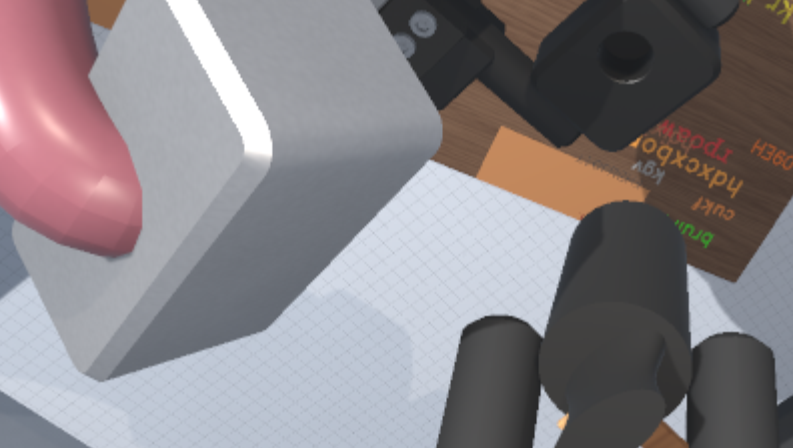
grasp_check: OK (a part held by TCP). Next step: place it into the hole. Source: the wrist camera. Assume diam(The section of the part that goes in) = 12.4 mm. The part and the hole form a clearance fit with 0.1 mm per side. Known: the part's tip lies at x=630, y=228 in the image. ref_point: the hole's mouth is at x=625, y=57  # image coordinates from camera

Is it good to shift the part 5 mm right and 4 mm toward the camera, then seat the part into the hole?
No. That move goes the wrong way. Swing the part's tail end 17 degrees away from the camera, pivoting on its tip. Move the part 5 mm left and 4 mm toward the camera. Then push it straight in.

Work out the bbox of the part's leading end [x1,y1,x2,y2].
[604, 204, 656, 252]

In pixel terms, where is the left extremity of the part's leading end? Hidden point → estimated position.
x=604, y=225

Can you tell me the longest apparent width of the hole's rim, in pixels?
56 px

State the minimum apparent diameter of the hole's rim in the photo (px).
50 px

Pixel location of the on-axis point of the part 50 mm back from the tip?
x=611, y=396

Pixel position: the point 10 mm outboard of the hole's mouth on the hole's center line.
x=622, y=80

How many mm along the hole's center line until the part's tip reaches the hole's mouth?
54 mm

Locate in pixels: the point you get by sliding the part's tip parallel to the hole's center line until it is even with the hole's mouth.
x=644, y=74
